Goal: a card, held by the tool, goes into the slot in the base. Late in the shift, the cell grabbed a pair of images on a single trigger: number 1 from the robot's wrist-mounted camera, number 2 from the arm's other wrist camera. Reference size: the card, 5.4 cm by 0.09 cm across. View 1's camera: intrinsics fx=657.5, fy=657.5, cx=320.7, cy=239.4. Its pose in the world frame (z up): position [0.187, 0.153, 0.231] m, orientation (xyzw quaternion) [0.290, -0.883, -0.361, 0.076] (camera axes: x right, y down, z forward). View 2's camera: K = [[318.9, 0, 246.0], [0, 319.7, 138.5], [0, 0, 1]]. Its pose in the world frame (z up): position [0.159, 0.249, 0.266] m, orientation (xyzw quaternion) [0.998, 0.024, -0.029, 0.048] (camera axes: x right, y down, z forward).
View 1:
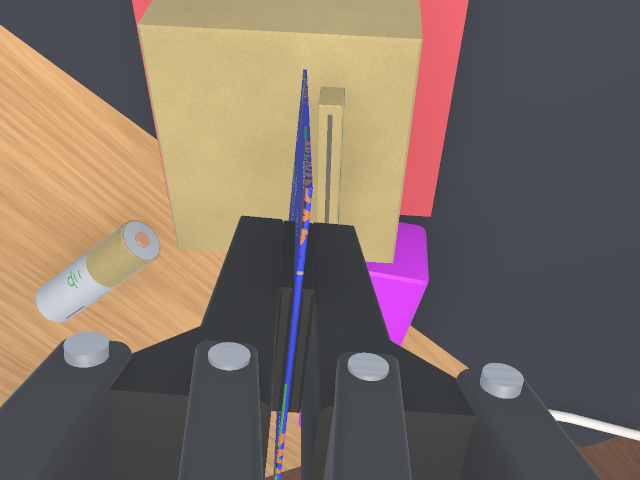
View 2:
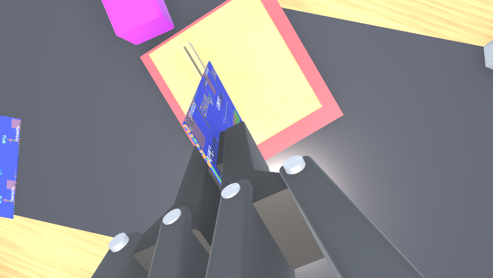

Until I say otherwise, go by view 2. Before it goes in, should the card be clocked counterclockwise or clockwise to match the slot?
counterclockwise
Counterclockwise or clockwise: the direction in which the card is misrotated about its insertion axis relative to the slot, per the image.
clockwise
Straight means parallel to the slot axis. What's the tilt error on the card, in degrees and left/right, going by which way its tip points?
4.9° left
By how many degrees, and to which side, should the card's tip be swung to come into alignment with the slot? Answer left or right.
4.9 degrees, right
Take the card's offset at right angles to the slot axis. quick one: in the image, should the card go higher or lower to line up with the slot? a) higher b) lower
a
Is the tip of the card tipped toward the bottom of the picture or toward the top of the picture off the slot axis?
Up
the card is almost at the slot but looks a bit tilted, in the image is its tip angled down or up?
its tip is angled up.
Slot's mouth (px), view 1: (327, 193)
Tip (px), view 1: (294, 173)
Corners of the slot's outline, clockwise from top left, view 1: (327, 117), (332, 118), (327, 256), (323, 255)
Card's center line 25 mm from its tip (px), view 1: (293, 208)
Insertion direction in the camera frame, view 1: [0.08, -0.68, 0.73]
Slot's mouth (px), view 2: (208, 86)
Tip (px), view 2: (233, 106)
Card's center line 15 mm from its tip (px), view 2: (233, 116)
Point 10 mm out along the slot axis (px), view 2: (205, 85)
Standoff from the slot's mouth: 15.3 mm
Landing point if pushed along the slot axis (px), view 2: (236, 106)
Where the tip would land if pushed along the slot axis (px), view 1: (300, 140)
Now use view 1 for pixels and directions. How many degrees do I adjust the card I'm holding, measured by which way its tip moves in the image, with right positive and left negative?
3.5°
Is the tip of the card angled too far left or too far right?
Too far left
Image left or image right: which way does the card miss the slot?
Image left
